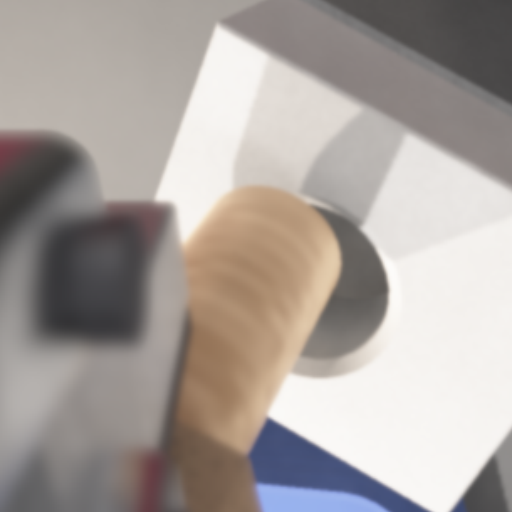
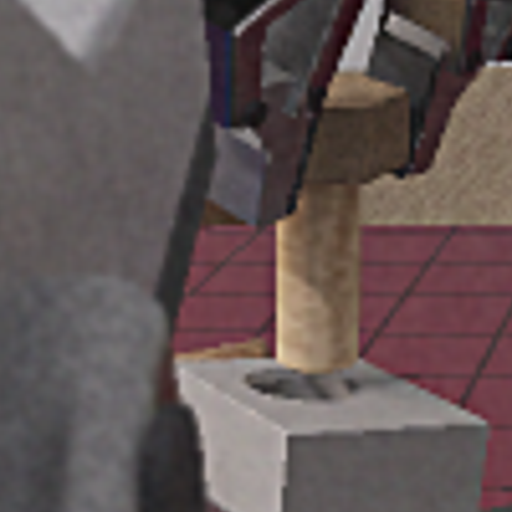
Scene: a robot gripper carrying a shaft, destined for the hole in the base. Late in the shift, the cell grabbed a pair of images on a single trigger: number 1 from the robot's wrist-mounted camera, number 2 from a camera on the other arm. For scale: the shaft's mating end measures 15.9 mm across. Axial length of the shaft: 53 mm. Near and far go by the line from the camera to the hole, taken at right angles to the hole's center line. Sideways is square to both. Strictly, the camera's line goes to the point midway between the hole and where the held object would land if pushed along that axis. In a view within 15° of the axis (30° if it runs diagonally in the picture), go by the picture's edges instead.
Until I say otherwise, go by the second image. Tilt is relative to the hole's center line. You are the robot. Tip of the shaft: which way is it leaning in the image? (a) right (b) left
a
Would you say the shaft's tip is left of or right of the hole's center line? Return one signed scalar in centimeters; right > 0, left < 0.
0.2
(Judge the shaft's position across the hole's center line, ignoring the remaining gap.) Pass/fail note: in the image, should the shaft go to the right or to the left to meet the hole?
To the left
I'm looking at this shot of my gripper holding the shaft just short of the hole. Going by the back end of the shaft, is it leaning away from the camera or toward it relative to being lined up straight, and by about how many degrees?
Toward the camera, 8°
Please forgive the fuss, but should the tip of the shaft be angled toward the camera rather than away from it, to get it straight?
Yes
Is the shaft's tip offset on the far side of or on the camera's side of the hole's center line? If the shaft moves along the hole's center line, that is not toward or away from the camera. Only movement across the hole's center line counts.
Far side
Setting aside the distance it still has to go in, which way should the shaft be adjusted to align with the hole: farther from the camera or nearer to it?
Nearer
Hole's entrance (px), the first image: (302, 290)
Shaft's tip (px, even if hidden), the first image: (273, 246)
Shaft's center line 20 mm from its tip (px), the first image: (200, 360)
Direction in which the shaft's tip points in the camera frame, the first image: [0.31, -0.61, 0.73]
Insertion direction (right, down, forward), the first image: [0.32, -0.47, 0.82]
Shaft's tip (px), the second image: (317, 360)
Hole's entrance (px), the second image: (303, 384)
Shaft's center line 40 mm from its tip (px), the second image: (319, 157)
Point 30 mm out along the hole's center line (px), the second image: (319, 228)
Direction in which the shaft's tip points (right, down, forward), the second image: [-0.04, 0.93, 0.36]
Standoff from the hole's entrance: 0.4 cm
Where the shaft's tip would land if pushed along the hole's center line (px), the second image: (316, 377)
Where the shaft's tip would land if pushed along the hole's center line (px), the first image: (284, 234)
